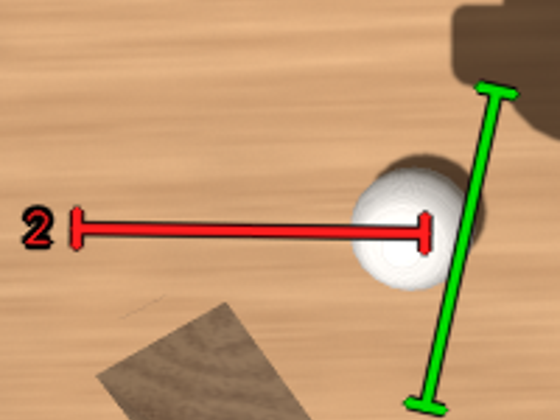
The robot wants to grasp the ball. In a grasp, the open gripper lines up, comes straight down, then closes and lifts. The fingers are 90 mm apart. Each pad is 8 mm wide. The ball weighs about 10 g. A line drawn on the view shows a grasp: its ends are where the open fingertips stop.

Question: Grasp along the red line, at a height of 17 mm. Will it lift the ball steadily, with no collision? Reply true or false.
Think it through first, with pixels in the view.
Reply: Open fingertips: (76, 228) and (424, 233)
Way in: a finger hits the ball at (416, 250).
Answer: false
